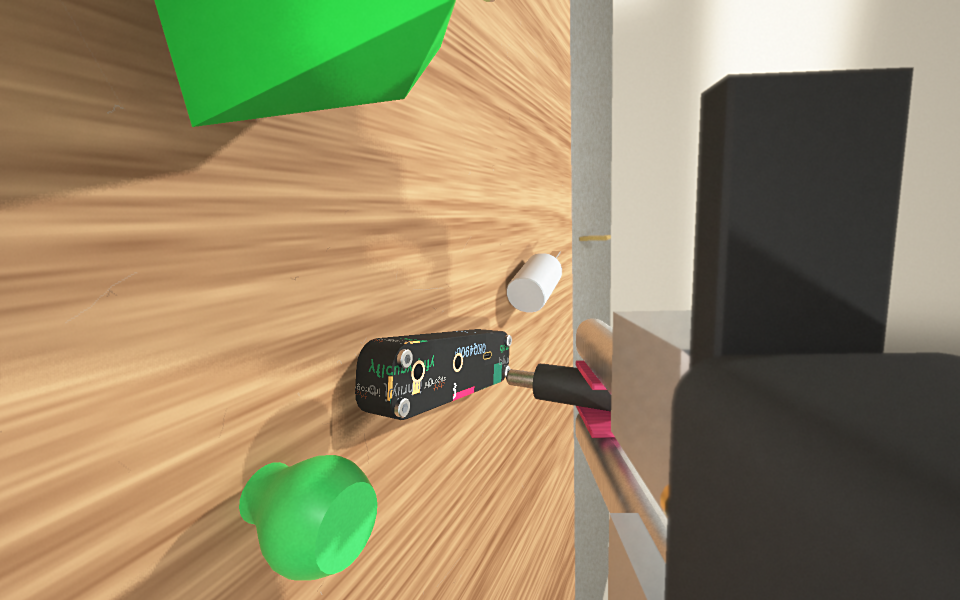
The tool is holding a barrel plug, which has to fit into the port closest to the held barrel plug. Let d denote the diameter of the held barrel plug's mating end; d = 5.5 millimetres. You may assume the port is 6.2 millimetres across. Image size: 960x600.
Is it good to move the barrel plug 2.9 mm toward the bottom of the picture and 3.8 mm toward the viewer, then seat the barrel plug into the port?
Yes. It's already straight, so go ahead.

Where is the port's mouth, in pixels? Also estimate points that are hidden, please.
[418, 371]

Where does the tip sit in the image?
[508, 376]

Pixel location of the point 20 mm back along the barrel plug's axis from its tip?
[565, 384]

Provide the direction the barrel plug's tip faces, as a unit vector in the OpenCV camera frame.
[-0.89, -0.04, 0.46]

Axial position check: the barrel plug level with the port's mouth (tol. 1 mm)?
no

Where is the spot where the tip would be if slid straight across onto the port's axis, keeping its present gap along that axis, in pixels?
[503, 384]

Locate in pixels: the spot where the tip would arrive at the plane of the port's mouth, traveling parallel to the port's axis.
[425, 364]
